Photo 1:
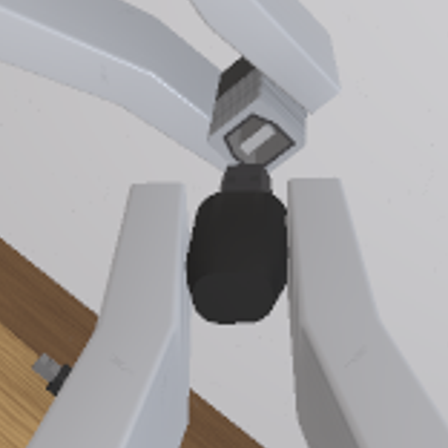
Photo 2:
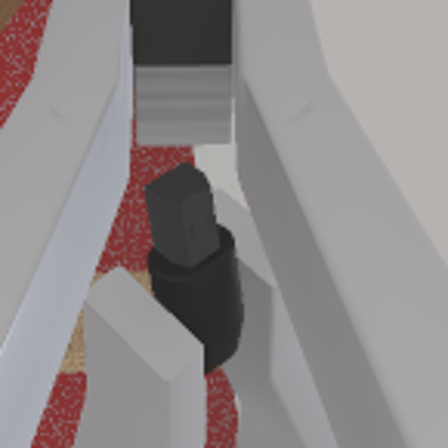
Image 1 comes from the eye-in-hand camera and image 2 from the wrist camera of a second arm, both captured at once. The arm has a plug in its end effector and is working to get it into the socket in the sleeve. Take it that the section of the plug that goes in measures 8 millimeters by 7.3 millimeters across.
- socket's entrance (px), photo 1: (256, 142)
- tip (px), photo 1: (246, 184)
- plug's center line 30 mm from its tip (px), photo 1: (234, 285)
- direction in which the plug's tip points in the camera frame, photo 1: [0.04, -0.44, 0.90]
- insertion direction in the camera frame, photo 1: [0.06, -0.57, 0.82]
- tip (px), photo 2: (179, 182)
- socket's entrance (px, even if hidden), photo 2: (184, 115)
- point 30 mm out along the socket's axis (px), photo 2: (186, 267)
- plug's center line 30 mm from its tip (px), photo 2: (204, 335)
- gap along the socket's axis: 12 mm
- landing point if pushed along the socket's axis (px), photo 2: (178, 117)
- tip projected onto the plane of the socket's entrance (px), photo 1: (251, 143)
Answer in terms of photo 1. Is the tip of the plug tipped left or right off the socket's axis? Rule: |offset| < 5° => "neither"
neither
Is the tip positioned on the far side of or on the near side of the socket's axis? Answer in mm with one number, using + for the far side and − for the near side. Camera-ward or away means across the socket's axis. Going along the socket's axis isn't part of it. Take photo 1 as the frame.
0
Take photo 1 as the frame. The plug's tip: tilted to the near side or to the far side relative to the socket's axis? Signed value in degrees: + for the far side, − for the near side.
8
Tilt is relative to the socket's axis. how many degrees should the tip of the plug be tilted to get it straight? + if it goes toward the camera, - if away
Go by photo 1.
+8°
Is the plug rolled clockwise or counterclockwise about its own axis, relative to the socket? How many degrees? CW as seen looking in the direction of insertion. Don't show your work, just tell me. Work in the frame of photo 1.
clockwise, 39°
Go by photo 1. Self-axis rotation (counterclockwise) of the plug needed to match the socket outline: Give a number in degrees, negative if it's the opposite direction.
39
